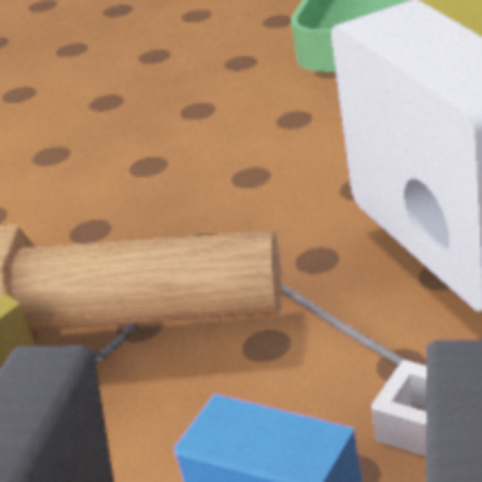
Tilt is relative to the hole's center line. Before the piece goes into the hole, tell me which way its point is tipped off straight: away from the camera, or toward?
Toward
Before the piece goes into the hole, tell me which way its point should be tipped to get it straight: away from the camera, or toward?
Away
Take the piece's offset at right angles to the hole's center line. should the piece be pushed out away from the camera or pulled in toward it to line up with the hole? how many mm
pulled in toward the camera, 17.7 mm
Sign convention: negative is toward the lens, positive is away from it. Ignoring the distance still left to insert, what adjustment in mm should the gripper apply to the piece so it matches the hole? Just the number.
-17.7
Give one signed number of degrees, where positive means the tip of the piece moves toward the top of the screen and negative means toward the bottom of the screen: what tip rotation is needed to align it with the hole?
19
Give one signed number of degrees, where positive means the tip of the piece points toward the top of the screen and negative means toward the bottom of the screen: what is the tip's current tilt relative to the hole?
-19
